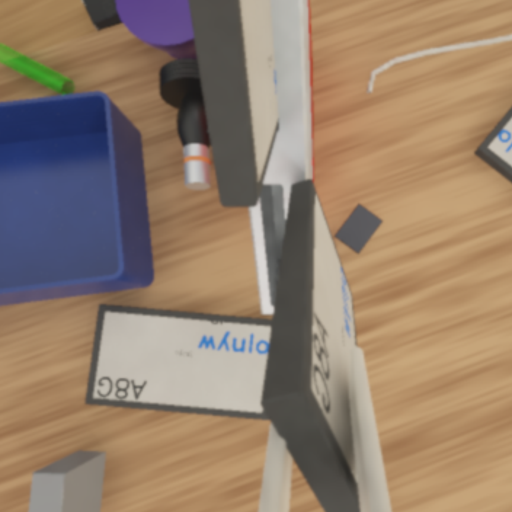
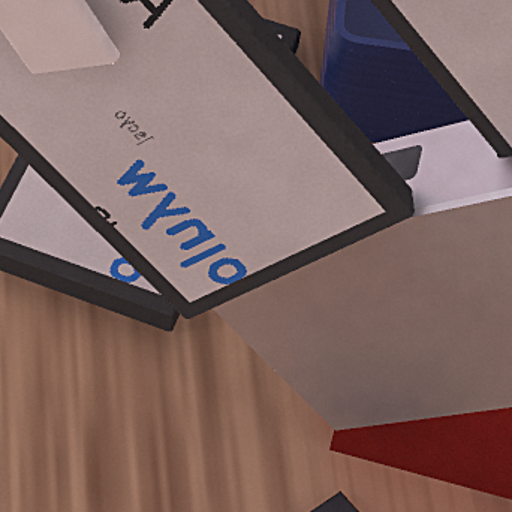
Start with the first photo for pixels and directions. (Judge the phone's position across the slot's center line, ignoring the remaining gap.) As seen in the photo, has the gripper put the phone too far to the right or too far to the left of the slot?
It has put it too far to the right.
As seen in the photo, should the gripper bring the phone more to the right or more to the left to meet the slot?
It should bring it more to the left.
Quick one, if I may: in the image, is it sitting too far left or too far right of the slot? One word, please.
right
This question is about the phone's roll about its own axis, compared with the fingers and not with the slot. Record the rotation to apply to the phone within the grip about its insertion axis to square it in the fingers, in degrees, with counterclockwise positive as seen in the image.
-17°
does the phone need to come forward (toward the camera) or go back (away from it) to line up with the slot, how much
back, 5.1 mm
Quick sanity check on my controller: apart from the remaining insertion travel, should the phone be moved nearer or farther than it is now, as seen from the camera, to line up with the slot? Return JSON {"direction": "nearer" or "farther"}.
{"direction": "farther"}
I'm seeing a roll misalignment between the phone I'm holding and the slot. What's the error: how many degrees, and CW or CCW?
17° CCW
